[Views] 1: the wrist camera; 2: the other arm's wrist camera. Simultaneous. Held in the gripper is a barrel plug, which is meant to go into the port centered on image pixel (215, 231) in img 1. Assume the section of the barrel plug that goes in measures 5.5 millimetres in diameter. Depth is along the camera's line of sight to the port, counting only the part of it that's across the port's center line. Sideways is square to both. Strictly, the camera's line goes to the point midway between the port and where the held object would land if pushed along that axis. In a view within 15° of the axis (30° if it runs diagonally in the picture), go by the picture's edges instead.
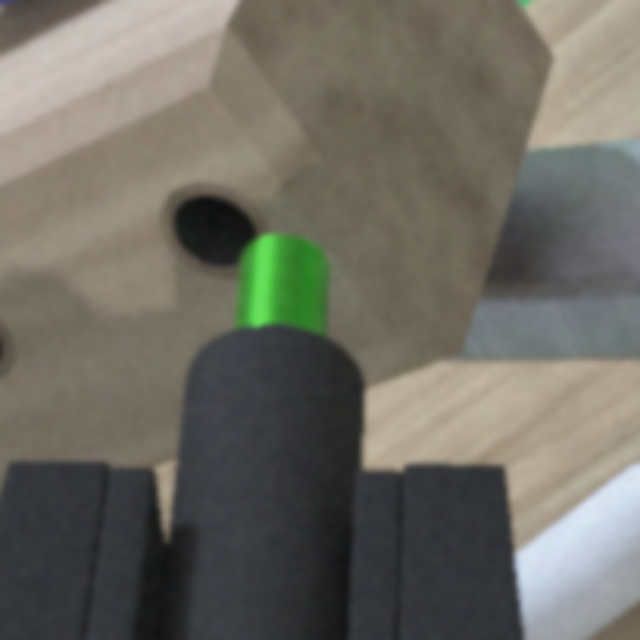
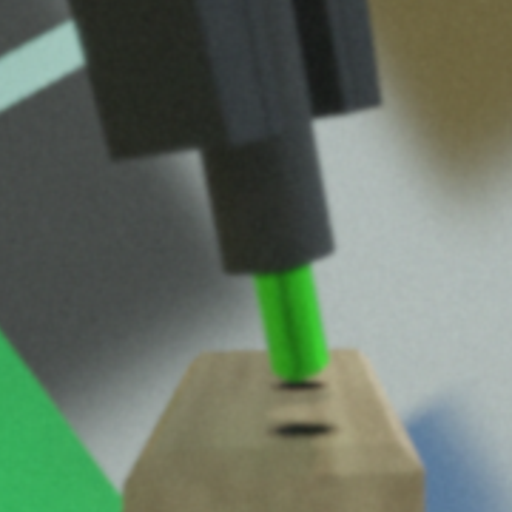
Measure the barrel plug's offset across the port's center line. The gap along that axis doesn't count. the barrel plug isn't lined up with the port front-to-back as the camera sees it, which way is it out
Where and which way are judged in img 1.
forward, toward the camera
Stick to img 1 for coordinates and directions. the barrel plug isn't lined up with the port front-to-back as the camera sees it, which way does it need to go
back, away from the camera
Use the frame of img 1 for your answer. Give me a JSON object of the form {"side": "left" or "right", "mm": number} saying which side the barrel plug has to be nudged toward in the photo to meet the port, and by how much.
{"side": "left", "mm": 4.7}
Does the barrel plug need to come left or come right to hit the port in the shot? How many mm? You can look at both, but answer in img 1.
Left, 4.7 mm
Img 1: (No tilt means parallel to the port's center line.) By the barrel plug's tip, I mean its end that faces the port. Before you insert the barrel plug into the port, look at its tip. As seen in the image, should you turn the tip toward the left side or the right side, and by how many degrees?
The right side, 12 degrees
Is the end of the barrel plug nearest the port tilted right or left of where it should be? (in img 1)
left
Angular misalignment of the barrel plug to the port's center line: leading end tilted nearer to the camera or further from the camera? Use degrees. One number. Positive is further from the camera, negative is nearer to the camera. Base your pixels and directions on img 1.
0
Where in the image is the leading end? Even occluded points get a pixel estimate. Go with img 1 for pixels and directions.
(286, 259)
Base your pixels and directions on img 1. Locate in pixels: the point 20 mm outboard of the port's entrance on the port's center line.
(120, 431)
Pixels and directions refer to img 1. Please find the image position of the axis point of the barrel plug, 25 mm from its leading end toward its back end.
(261, 577)
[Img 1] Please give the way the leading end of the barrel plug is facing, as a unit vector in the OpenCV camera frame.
[0.01, -0.75, 0.66]
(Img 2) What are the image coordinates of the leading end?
(302, 373)
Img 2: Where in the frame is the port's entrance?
(303, 430)
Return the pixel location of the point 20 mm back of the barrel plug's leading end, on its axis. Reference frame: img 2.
(261, 162)
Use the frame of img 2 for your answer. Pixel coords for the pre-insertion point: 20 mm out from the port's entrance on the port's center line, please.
(302, 234)
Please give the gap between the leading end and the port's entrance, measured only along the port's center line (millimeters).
7.3 mm
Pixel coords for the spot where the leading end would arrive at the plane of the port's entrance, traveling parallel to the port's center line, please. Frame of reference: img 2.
(302, 451)
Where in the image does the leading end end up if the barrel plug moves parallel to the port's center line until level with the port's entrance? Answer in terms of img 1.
(315, 191)
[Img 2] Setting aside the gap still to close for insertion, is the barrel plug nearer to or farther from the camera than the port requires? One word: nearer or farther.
nearer
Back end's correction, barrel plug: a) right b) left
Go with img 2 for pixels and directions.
a
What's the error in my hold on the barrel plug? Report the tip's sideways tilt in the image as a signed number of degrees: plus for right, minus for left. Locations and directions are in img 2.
10°
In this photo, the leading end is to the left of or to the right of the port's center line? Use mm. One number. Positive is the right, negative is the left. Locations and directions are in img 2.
-0.1
